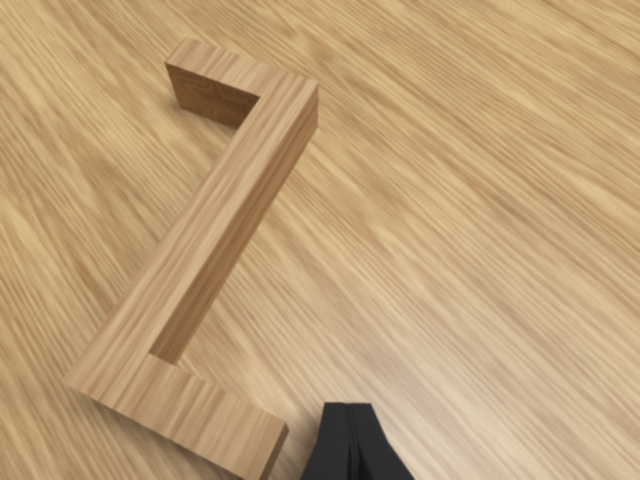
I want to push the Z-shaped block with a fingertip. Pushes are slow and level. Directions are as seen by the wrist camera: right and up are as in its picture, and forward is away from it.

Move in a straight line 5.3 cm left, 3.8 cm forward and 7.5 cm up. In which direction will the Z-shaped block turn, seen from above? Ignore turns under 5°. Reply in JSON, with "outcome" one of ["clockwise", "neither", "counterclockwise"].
{"outcome": "neither"}
